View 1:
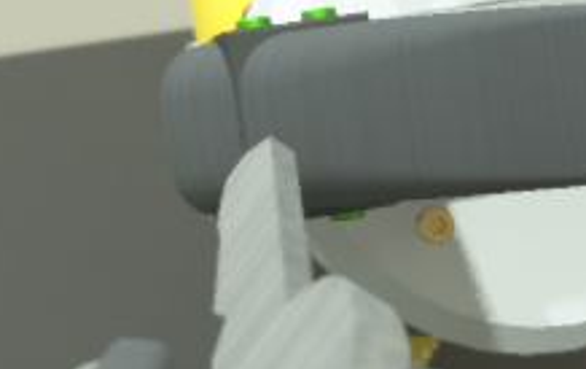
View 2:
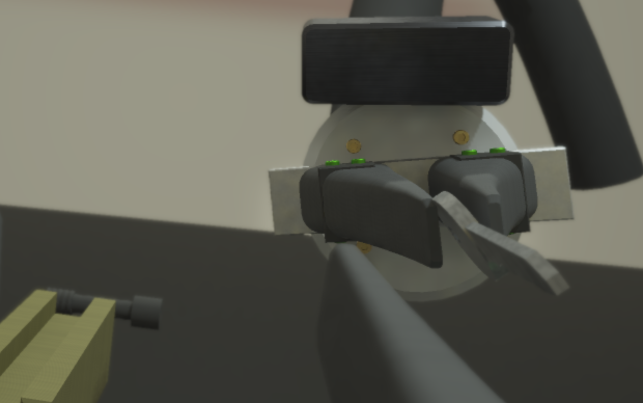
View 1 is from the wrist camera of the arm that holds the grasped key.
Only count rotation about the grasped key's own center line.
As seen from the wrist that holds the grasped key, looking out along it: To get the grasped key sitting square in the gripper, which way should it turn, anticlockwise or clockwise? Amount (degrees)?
Anticlockwise, 29 degrees

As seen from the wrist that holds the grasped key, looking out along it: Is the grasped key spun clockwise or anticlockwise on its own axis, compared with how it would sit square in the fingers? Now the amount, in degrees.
Clockwise, 29 degrees

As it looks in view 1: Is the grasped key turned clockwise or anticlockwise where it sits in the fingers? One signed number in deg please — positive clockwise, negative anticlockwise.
29
